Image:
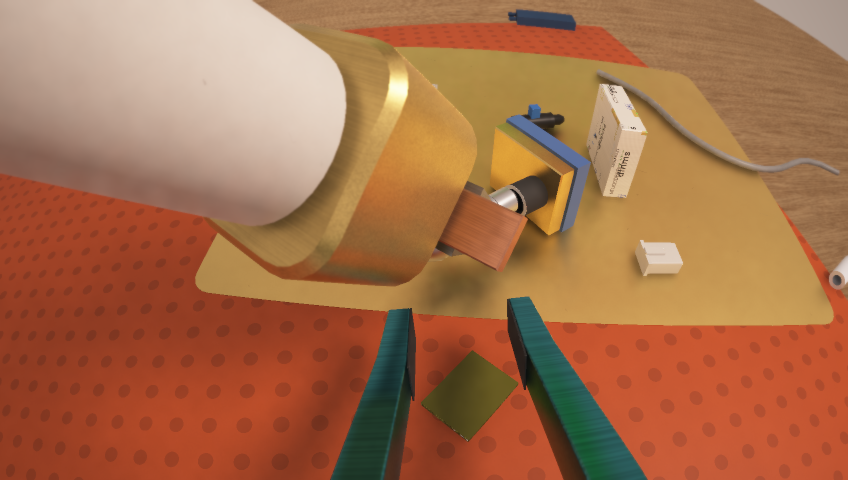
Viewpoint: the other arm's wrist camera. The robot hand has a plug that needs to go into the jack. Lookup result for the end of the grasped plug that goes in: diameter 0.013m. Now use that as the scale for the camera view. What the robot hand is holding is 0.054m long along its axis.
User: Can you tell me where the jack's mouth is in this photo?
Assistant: (514, 201)
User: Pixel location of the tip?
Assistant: (511, 197)
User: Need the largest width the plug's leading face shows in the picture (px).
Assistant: 19
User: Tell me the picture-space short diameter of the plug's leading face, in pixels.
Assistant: 10
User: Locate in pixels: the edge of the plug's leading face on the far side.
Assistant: (506, 200)
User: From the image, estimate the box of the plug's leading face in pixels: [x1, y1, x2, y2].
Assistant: [504, 189, 518, 206]
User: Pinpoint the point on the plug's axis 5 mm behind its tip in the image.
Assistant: (503, 202)
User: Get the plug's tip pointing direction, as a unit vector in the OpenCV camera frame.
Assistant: [0.81, -0.45, 0.37]
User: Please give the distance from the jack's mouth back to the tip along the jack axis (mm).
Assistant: 2.9
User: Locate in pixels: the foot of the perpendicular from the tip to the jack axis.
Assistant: (509, 203)
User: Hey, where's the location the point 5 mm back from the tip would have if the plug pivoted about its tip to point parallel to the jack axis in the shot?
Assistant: (503, 201)
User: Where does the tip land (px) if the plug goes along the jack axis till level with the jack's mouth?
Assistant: (515, 195)
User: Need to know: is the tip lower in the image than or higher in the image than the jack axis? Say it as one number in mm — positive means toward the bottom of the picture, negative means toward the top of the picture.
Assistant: -2.3
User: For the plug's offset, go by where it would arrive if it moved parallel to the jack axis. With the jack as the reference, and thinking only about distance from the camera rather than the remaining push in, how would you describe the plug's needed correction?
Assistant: Further from the camera
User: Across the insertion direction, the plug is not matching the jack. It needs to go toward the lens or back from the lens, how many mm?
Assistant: Back from the lens, 3.4 mm.
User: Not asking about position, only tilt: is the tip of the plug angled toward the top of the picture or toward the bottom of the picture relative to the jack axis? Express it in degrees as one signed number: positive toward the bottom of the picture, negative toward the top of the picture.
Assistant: -4
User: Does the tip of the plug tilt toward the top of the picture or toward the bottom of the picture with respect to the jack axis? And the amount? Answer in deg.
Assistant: 4° up
